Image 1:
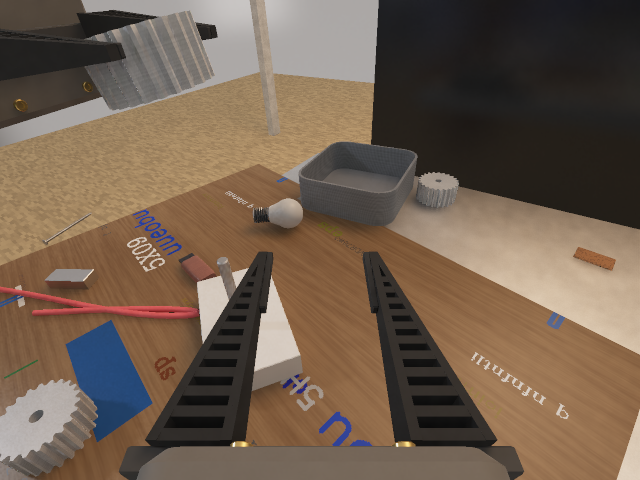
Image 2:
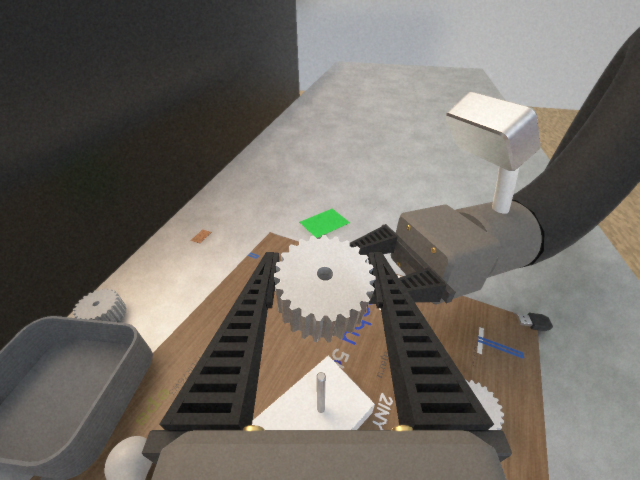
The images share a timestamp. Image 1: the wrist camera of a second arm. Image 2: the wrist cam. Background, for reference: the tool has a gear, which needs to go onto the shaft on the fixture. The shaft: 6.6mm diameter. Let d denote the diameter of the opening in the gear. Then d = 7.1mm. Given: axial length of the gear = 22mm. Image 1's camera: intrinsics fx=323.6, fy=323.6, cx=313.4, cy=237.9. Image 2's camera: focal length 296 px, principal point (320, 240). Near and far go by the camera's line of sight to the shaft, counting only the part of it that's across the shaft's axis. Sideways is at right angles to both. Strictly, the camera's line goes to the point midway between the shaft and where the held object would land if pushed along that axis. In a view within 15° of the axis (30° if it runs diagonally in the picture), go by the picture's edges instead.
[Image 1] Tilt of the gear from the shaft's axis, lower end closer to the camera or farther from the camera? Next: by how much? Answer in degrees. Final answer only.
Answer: 5° closer

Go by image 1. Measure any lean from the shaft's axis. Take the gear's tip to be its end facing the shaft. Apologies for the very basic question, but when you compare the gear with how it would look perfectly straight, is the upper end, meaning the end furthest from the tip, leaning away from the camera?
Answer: Yes

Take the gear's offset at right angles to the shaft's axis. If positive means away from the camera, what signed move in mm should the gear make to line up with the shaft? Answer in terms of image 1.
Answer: -2.4 mm

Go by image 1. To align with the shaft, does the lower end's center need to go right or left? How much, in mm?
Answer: 2.5 mm right

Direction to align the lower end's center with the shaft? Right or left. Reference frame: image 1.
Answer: Right

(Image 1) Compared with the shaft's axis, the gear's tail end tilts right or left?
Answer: Left

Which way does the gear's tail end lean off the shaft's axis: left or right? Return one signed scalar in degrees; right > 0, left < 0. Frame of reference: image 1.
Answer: -9
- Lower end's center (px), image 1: (163, 90)
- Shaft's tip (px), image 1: (222, 259)
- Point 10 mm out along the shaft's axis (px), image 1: (218, 246)
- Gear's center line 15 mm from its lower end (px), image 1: (144, 49)
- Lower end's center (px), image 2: (321, 298)
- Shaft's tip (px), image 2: (321, 376)
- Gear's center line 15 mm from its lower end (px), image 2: (323, 282)
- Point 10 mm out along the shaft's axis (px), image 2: (321, 369)
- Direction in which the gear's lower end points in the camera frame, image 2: [-0.06, 0.63, 0.77]
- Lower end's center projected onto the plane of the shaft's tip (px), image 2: (321, 381)
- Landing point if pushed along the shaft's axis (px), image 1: (217, 258)
